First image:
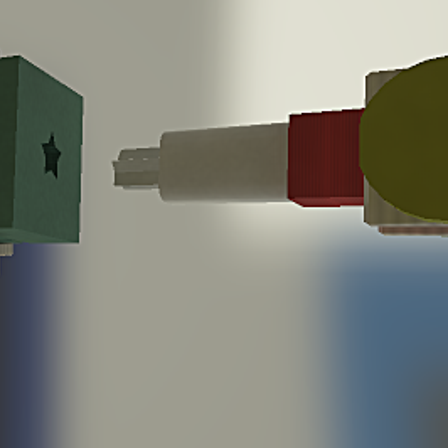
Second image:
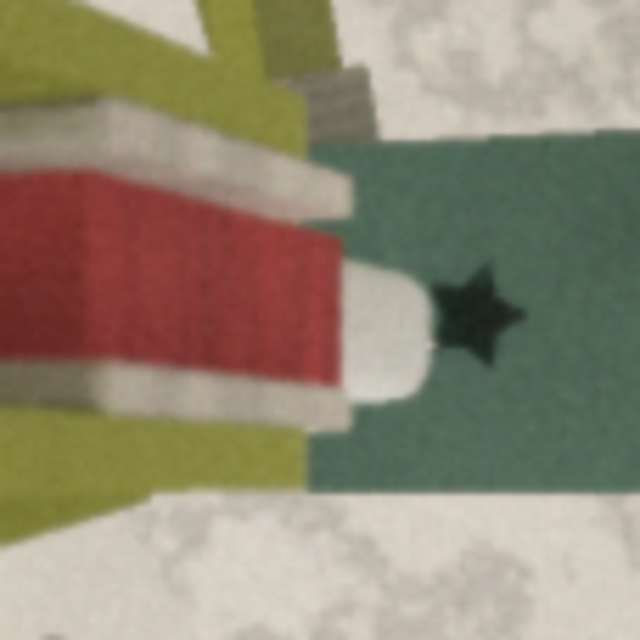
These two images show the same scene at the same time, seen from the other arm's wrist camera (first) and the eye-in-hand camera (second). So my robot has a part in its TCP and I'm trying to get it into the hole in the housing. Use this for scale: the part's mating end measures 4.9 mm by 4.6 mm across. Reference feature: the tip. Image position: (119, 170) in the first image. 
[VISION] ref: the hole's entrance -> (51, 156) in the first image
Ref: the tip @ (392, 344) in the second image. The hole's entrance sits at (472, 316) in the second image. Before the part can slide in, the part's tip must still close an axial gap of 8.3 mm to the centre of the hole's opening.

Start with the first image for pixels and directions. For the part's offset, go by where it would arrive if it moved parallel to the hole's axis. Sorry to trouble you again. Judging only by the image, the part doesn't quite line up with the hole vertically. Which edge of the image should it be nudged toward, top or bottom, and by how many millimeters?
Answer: Top, 2.2 mm

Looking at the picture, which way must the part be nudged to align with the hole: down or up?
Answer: Up

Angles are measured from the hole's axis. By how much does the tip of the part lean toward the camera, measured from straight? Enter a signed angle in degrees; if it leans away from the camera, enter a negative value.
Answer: -5°

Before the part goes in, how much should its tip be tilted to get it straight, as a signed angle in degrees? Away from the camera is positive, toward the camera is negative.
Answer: -5°

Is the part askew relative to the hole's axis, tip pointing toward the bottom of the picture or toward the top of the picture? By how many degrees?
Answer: 0°

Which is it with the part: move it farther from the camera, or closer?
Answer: Move it closer to the camera, 0.9 mm.

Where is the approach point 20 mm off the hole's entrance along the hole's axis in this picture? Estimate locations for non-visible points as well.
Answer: (218, 145)

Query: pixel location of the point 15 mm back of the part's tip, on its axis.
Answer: (249, 164)

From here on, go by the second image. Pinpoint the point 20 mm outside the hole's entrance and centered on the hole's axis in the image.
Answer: (358, 323)

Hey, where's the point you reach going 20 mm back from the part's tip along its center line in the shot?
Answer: (251, 319)

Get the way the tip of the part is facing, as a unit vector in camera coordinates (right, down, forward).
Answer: [0.42, 0.01, 0.91]

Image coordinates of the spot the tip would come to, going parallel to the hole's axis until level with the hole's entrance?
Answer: (437, 340)

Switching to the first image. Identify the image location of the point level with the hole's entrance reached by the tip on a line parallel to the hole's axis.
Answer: (55, 174)

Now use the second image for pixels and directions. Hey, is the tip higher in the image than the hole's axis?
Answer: no

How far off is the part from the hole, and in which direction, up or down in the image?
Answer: 1.2 mm down
